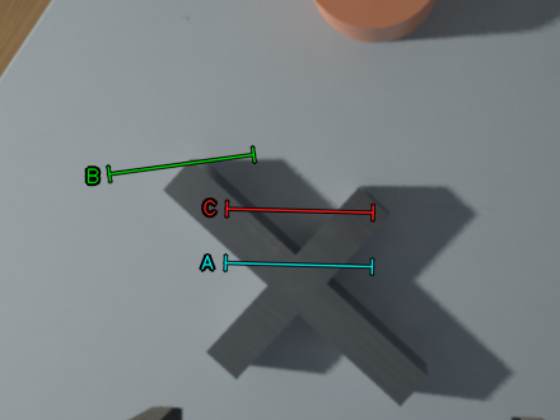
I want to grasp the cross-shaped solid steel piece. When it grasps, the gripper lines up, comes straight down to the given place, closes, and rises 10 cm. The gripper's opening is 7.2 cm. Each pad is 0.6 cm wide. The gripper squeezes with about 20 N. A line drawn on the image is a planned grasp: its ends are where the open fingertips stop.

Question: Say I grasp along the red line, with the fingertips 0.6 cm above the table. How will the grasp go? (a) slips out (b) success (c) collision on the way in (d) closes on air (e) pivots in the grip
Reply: c
